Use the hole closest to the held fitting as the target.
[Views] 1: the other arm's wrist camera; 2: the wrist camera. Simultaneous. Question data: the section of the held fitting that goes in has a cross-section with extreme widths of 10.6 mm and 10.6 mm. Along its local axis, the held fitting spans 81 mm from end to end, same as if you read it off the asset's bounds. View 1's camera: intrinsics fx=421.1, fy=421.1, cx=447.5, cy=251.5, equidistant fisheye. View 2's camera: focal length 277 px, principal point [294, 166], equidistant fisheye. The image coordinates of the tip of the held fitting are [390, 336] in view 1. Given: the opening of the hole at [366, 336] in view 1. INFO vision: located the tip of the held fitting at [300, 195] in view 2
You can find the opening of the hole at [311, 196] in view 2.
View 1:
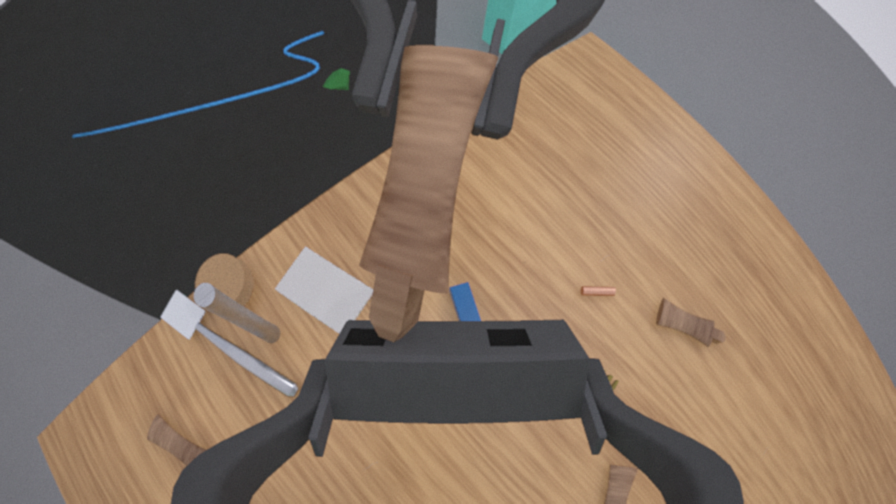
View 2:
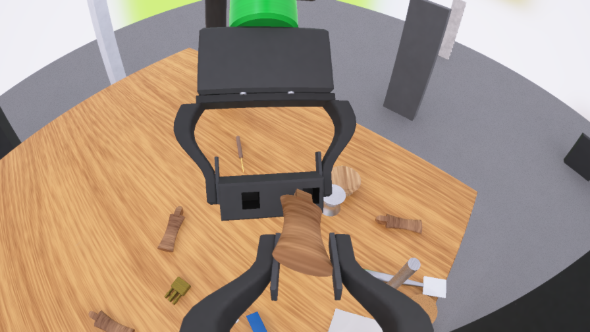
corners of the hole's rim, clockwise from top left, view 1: [350, 327], [389, 328], [383, 346], [341, 345]
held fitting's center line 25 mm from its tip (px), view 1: [406, 254]
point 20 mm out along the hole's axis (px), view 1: [362, 272]
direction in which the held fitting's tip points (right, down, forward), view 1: [-0.20, 0.96, 0.19]
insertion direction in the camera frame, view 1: [0.00, 0.97, 0.24]
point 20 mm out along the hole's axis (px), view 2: [319, 205]
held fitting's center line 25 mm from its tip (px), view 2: [301, 210]
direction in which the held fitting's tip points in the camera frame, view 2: [0.00, -0.26, 0.97]
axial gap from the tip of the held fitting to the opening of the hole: 0.8 mm
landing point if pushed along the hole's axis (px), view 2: [300, 195]
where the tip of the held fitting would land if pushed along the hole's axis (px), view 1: [390, 339]
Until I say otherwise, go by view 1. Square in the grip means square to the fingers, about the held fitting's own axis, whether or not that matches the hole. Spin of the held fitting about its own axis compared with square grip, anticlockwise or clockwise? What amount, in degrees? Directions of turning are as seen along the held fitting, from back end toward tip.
23° clockwise
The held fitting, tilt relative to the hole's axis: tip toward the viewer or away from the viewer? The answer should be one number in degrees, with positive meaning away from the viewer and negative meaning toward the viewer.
-1
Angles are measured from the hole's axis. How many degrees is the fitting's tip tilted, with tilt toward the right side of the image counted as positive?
-12°
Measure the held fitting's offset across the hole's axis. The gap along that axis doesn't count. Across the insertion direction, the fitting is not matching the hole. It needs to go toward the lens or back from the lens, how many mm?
Back from the lens, 2.9 mm.
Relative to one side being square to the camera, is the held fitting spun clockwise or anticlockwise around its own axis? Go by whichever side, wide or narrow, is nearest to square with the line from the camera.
clockwise
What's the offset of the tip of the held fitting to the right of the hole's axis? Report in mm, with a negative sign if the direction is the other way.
7.2
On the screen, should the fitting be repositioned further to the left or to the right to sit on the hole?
It should be repositioned further to the left.
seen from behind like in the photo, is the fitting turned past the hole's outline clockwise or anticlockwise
clockwise
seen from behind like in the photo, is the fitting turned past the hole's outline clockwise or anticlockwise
clockwise
